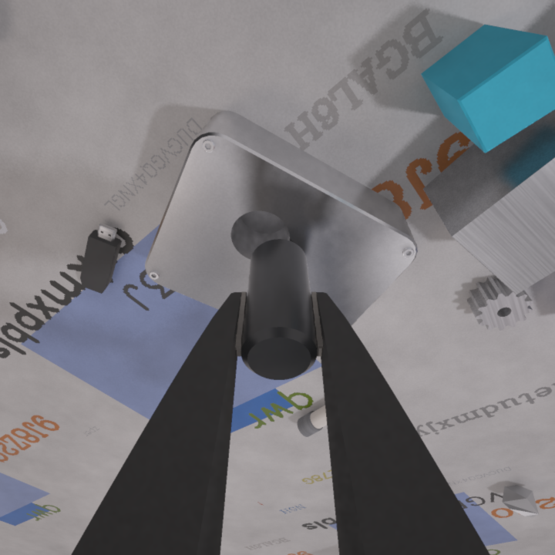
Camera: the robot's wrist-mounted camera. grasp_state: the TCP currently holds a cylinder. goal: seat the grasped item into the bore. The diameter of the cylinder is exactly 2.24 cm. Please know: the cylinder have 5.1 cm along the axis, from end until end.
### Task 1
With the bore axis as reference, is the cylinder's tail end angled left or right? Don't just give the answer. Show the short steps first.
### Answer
Tip at [278, 260]
50 mm back along its center line: [279, 356]
If it were straight, that would be at [269, 358]
The difference has a component of 9.4 px right
At about 3.42 px/mm, that's 9.4 / 3.42 = 2.7 mm
Its tail end leans asin(2.7 / 50) = 3° that way, so its tip points left
Answer: right
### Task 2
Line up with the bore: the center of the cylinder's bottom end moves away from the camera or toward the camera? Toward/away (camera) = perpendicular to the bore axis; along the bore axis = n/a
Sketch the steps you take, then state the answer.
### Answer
Tip at [278, 260], bore at [260, 237]
Gap along the axis ≈ 3.3 mm
Pushed straight in, it lands at [279, 256]
Its miss has a component of 16.0 px away from the camera
Scale that way ≈ 2.11 px/mm
Offset = 16.0 / 2.11 = 7.6 mm
Answer: toward
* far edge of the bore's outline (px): [257, 261]
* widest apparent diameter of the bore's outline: 59 px
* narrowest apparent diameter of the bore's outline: 50 px
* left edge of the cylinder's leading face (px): [255, 258]
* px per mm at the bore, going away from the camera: 2.2
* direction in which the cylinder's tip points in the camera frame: [0.00, -0.59, 0.80]
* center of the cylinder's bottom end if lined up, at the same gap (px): [259, 241]
